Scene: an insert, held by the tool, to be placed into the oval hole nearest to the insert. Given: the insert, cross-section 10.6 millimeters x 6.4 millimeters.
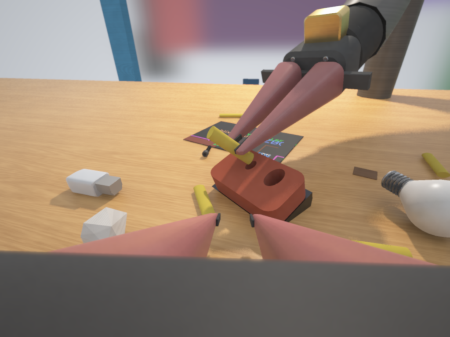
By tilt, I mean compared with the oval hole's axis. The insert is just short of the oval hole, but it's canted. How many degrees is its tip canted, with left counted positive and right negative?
-30°
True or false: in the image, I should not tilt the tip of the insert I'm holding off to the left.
False
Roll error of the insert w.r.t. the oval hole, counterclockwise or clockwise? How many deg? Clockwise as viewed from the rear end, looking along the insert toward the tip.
Hard to tell from this view: probably between 1° clockwise and 28° counterclockwise. A closer look or another angle would help.
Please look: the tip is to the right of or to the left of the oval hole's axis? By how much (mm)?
Right, 1.0 mm
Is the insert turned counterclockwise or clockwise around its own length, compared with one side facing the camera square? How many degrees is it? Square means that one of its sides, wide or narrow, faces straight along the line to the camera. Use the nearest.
Hard to tell from this view: probably between 3° counterclockwise and 33° counterclockwise. A closer look or another angle would help.
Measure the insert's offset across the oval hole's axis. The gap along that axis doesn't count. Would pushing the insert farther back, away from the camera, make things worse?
Yes
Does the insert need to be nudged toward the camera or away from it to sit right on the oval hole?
Toward it
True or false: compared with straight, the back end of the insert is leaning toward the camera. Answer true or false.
true
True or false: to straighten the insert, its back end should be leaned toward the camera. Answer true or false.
false
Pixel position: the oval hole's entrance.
x=250, y=165
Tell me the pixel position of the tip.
x=250, y=158
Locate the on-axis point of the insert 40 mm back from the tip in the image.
x=217, y=136
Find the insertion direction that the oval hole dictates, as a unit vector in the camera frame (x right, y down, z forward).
[0.28, 0.71, 0.65]
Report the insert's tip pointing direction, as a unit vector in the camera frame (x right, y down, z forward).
[0.70, 0.40, 0.59]
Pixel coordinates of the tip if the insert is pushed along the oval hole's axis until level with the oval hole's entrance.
x=251, y=162
